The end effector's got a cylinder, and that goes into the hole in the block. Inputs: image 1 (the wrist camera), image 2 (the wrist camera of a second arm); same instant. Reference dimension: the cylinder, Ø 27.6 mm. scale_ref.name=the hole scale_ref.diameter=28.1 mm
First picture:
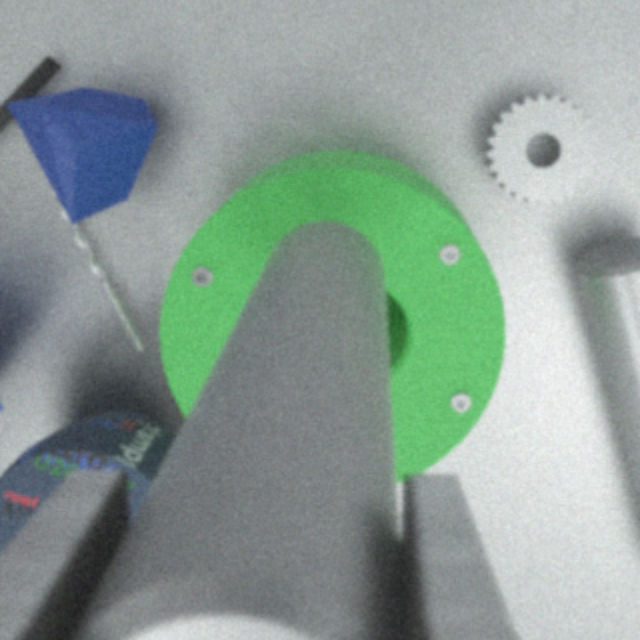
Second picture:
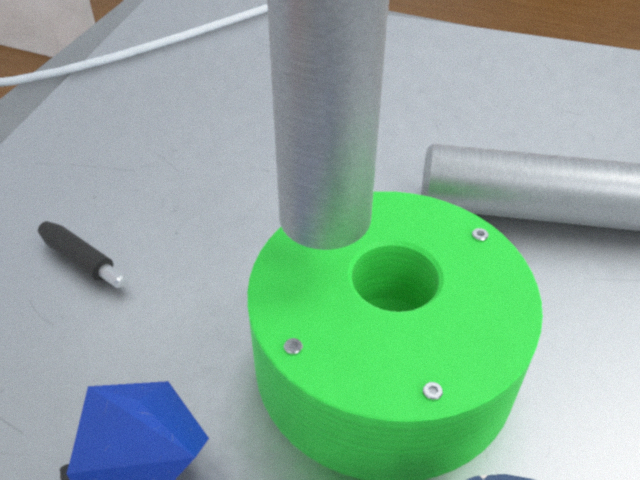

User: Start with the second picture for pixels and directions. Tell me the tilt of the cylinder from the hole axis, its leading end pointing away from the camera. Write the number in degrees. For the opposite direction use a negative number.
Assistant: 0
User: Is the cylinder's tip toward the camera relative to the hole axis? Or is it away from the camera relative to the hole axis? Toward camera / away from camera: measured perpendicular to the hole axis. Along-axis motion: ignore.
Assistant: away
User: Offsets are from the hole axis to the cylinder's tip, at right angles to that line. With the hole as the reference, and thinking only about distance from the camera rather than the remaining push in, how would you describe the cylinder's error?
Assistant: Further from the camera than the target
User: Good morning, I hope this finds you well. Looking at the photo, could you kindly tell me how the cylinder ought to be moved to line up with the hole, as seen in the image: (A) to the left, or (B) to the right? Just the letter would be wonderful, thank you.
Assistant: B
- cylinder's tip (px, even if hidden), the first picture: [325, 276]
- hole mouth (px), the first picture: [355, 334]
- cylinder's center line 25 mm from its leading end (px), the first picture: [318, 311]
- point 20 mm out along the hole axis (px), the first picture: [354, 364]
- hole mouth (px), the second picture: [395, 274]
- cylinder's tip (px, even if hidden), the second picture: [325, 221]
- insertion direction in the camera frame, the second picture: [0.00, 0.69, 0.72]
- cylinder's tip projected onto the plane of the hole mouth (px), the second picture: [324, 265]
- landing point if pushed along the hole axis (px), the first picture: [330, 253]
